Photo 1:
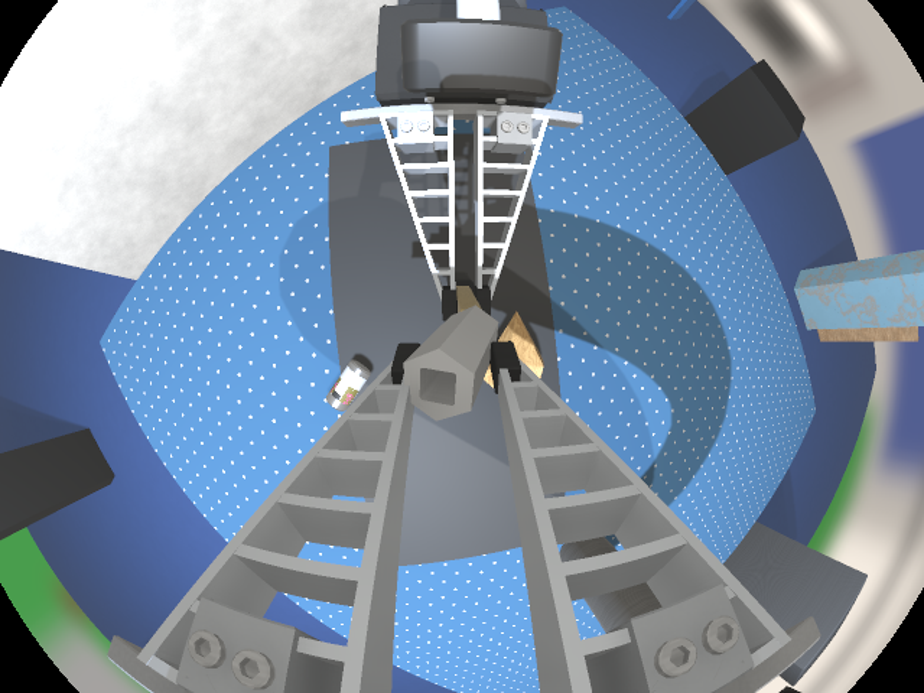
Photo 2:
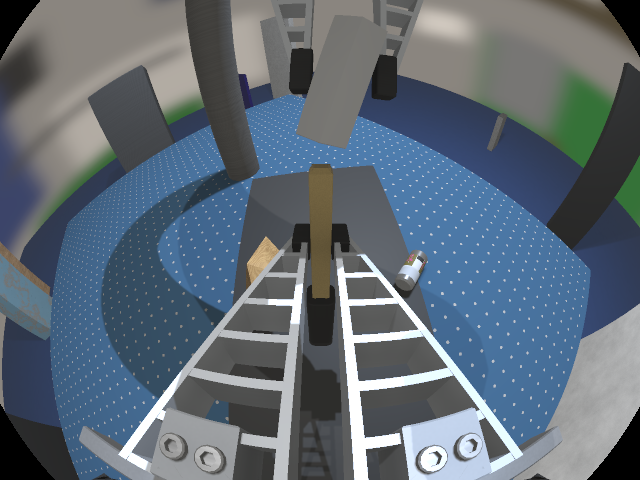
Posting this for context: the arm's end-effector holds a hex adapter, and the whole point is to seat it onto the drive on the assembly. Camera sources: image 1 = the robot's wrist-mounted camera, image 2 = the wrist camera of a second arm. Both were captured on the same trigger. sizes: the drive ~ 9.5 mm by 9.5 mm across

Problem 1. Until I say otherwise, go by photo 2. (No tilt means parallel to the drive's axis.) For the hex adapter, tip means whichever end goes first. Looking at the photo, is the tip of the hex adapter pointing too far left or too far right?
It's pointing too far left.
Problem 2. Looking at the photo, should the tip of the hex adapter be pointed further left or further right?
It should be pointed further right.
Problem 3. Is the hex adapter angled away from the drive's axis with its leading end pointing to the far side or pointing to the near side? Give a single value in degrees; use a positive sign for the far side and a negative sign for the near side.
-1
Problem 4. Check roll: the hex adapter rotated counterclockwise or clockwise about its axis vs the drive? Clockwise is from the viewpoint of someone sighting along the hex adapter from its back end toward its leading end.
clockwise
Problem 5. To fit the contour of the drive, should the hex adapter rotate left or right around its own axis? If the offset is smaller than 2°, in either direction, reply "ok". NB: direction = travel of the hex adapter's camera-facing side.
right
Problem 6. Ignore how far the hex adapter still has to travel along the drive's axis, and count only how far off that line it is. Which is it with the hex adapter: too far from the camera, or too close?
Too far from the camera, 1.5 mm.
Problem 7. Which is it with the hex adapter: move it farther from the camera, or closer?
Move it closer to the camera, 1.5 mm.
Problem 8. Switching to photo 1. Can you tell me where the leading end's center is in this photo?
(473, 331)
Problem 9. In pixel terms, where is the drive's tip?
(472, 321)
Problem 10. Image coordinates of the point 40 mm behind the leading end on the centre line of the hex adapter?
(445, 374)
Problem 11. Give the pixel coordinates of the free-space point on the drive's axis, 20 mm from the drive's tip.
(476, 335)
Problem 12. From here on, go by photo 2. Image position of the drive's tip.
(320, 166)
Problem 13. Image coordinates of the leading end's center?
(321, 139)
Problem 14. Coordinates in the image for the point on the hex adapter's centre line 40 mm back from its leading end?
(353, 44)
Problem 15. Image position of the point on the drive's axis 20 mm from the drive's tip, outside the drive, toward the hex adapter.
(320, 115)
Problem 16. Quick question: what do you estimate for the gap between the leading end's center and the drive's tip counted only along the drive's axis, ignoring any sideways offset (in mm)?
10.6 mm
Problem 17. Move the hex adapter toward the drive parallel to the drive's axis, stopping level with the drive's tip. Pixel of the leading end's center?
(321, 164)
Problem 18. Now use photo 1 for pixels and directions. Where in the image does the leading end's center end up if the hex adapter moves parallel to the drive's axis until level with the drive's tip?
(471, 324)
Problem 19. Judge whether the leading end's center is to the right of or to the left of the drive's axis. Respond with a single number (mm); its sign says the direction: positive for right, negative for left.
-0.8
